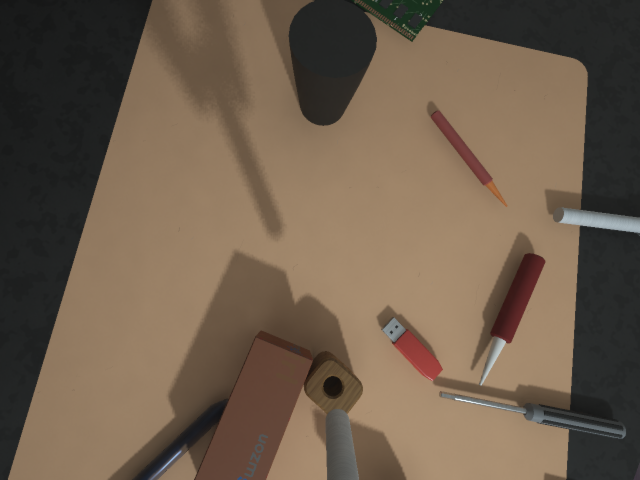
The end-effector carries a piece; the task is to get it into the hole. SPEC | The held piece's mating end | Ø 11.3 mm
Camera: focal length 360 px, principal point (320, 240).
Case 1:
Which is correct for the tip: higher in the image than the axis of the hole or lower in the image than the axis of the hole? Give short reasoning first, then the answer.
Tip at (337, 420), hole at (333, 386)
Gap along the axis ≈ 45.6 mm
Pushed straight in, it lands at (327, 395)
Its miss has a component of 8.6 px toward the bottom of the picture
Scale that way ≈ 1.77 px/mm
Offset = 8.6 / 1.77 = 4.9 mm
Final answer: lower

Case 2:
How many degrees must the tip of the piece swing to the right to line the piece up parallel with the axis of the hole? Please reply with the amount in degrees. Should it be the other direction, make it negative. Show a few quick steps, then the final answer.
Tip at (337, 420)
30 mm back along its center line: (341, 460)
If it were straight, that would be at (347, 446)
The difference has a component of 5.9 px to the left
At about 2.57 px/mm, that's 5.9 / 2.57 = 2.3 mm
Its rear end leans asin(2.3 / 30) = 4° that way, so its tip points to the right
Final answer: -4

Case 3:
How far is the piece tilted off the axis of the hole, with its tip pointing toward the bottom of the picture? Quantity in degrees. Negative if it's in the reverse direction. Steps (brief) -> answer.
Tip at (337, 420)
30 mm back along its center line: (341, 460)
If it were straight, that would be at (347, 446)
The difference has a component of 13.7 px toward the bottom of the picture
At about 2.81 px/mm, that's 13.7 / 2.81 = 4.9 mm
Its rear end leans asin(4.9 / 30) = 9° that way, so its tip points toward the top of the picture
Final answer: -9
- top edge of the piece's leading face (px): (337, 408)
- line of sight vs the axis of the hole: 14 degrees
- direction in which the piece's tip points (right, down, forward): [0.00, 0.00, 1.00]
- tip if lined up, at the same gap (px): (344, 409)
